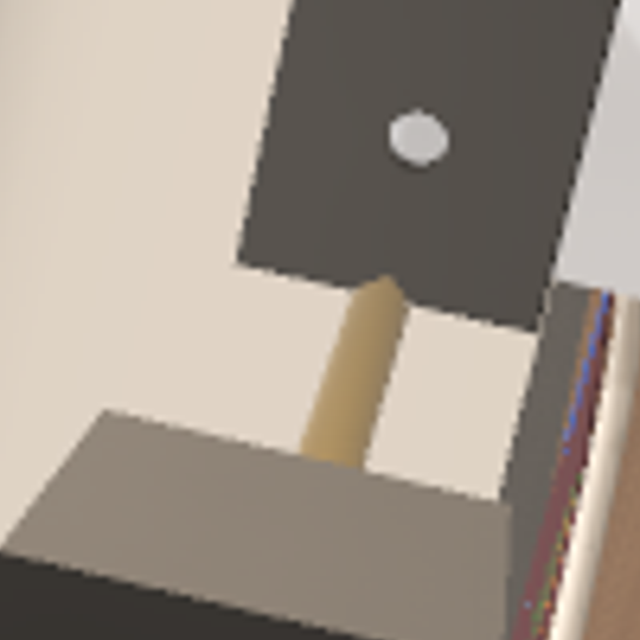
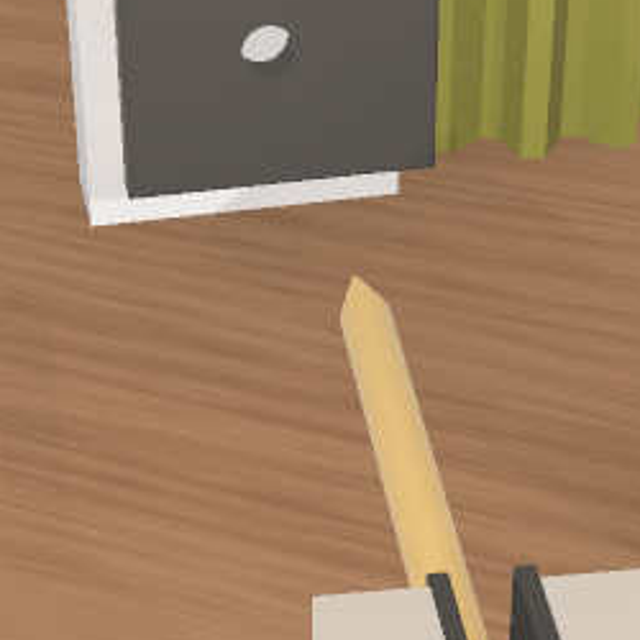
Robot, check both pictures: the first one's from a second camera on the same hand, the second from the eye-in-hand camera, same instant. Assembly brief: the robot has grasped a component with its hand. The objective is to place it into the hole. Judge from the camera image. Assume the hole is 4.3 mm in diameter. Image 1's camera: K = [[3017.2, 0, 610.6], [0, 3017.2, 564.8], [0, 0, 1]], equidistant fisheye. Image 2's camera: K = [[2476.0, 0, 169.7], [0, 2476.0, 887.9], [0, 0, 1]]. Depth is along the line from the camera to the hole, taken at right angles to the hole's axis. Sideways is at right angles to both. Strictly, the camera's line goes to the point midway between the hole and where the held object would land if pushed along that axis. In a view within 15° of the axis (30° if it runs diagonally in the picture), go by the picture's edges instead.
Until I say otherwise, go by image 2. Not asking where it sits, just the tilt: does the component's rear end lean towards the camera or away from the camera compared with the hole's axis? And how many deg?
Towards, 1.3 degrees
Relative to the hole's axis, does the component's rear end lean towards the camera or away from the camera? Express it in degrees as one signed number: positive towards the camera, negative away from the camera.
1.3
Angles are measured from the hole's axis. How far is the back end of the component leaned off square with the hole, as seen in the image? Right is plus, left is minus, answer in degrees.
-3.1°
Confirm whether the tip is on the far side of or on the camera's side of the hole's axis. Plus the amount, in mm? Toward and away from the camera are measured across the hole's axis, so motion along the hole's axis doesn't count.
Far side, 1.1 mm
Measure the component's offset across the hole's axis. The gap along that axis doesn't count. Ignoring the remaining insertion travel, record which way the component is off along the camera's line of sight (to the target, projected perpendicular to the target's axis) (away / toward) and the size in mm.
Away, 1.1 mm
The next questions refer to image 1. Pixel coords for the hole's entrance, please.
[416, 143]
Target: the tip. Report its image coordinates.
[387, 280]
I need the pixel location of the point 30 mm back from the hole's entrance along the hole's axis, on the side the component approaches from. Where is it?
[377, 255]
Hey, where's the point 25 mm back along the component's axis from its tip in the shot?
[337, 438]
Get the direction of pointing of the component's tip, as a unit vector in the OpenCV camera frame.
[0.03, -0.41, 0.91]
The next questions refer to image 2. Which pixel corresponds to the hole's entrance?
[268, 52]
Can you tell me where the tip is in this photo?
[355, 279]
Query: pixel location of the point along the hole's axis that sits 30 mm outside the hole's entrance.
[339, 230]
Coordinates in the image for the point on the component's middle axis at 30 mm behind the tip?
[423, 523]
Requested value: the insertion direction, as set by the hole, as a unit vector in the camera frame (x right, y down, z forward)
[-0.14, -0.66, 0.73]
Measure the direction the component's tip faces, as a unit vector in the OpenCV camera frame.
[-0.08, -0.67, 0.74]
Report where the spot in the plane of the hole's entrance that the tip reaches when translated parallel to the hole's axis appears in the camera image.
[269, 65]
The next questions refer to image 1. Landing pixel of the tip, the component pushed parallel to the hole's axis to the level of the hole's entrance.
[432, 145]
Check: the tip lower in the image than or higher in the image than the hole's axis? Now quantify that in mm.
Lower, 0.2 mm
